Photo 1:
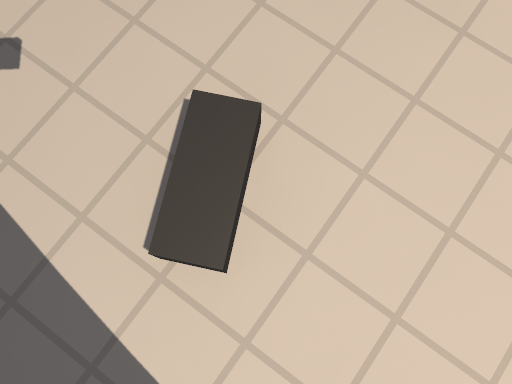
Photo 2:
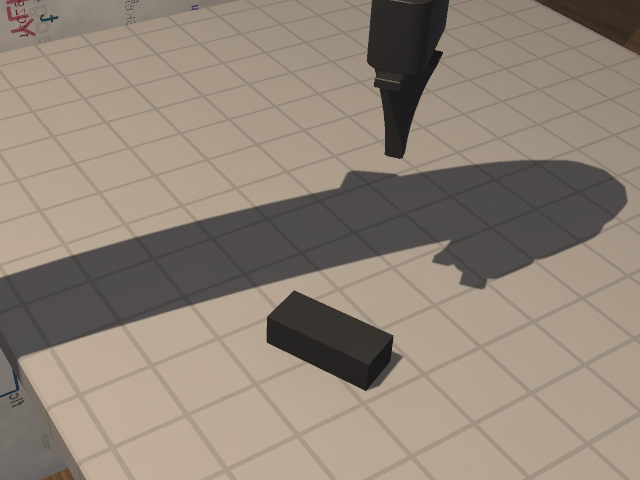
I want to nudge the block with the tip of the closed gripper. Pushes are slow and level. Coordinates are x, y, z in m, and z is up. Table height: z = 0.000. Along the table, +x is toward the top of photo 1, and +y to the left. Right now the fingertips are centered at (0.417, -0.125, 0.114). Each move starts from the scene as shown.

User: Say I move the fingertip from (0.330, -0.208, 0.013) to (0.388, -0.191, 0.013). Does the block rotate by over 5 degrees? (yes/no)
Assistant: yes

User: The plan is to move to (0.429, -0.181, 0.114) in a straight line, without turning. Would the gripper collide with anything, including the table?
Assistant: No

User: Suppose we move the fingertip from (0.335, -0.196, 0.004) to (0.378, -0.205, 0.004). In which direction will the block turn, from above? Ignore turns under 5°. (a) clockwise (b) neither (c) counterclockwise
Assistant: c
